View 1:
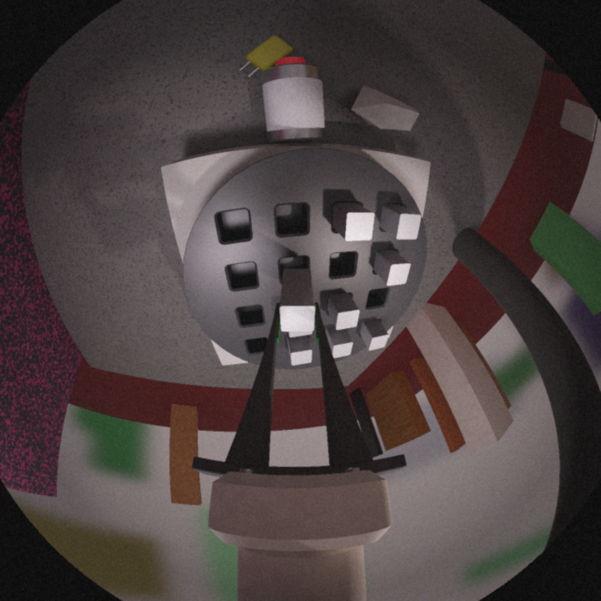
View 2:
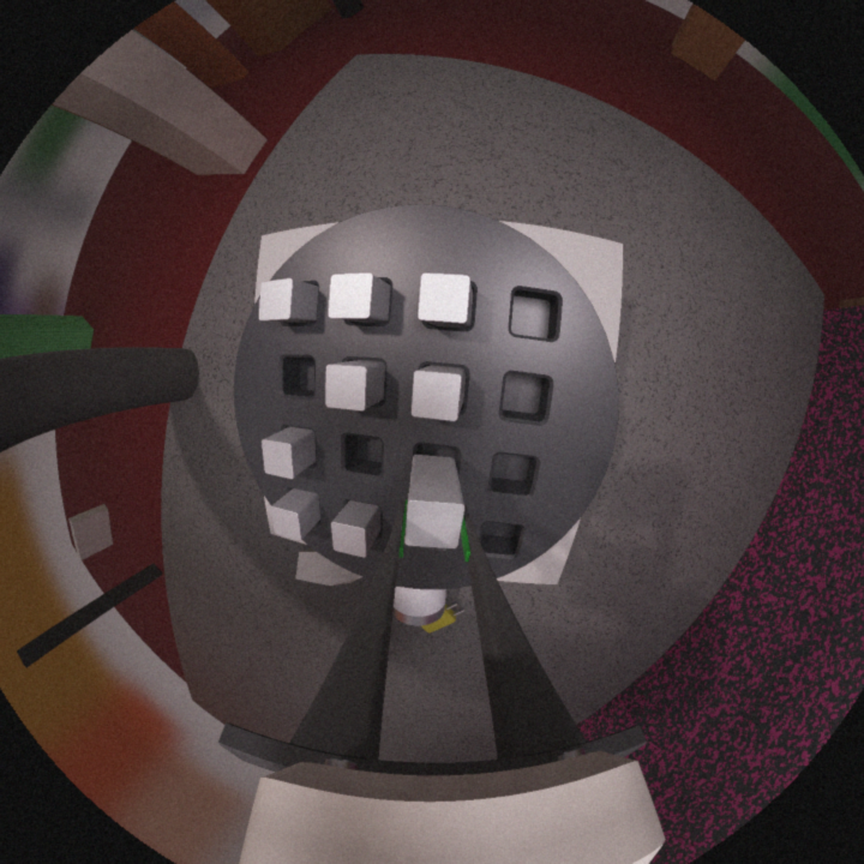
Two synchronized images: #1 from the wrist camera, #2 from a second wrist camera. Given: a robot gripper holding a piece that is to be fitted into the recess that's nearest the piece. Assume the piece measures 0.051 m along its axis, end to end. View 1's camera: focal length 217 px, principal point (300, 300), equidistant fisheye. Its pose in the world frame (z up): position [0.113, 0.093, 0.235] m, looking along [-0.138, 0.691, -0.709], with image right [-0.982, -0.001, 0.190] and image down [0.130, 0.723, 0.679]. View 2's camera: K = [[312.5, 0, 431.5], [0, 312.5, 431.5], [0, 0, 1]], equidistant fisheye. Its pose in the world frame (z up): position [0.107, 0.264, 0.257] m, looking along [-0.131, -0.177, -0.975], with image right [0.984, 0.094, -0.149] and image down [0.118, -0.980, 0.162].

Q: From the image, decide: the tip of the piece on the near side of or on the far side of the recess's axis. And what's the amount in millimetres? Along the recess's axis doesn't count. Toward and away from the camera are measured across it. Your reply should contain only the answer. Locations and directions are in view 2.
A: near side, 1 mm

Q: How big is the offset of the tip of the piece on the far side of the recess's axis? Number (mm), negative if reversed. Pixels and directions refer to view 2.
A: -1
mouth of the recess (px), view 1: (294, 270)
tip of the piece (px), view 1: (297, 280)
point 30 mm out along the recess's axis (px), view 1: (300, 288)
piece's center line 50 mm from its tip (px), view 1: (297, 319)
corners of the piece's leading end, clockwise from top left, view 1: (283, 268), (310, 268), (310, 291), (284, 291)
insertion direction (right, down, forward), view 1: [-0.19, -0.60, 0.78]
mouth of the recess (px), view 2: (435, 467)
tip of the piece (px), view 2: (432, 474)
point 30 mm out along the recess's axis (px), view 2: (427, 488)
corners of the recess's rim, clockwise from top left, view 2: (416, 444), (458, 449), (454, 488), (414, 482)
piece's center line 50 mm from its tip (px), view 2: (433, 525)
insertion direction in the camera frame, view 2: [0.16, -0.27, 0.95]
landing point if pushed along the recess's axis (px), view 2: (436, 465)
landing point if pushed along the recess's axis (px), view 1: (294, 271)
